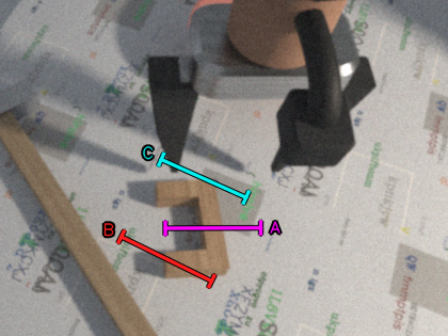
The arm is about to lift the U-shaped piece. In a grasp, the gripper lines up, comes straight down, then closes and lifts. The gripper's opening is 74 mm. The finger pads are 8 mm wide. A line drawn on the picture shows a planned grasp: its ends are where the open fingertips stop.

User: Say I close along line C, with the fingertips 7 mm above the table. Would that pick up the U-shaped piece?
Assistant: No
